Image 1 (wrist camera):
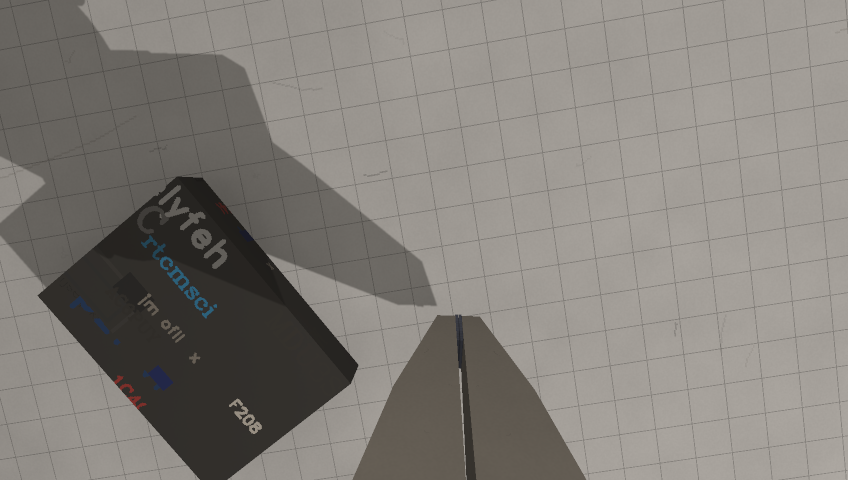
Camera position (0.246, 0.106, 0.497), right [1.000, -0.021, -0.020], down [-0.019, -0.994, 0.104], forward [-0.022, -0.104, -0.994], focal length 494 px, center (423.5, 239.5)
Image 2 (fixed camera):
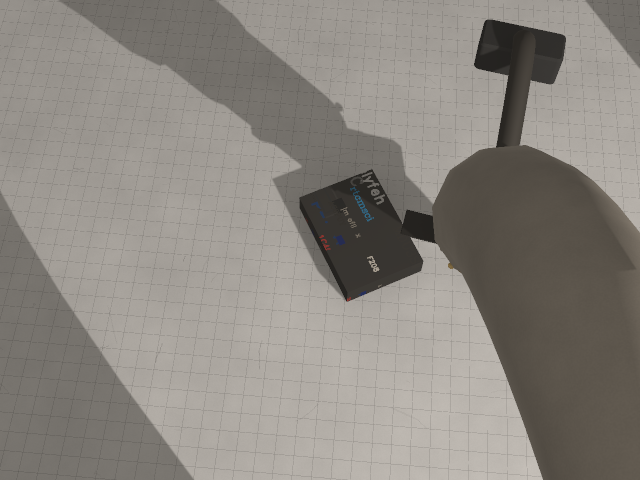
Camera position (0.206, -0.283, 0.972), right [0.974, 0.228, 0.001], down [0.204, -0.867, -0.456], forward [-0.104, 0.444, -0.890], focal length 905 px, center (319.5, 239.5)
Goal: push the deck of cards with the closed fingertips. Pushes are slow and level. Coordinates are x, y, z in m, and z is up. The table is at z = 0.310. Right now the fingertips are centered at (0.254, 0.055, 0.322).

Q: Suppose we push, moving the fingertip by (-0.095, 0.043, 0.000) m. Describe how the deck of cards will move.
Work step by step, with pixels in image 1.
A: The push goes from (457, 328) to (190, 215).
In image 1, it goes mostly left.
The center of mass is at (206, 332).
The push's line passes above the center of mass.
Pushing left, above the center of mass, turns it counterclockwise.
Answer: It slides, and turns counterclockwise by about 20° (seen from above).

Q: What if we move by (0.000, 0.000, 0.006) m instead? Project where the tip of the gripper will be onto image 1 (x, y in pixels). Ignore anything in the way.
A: (458, 333)
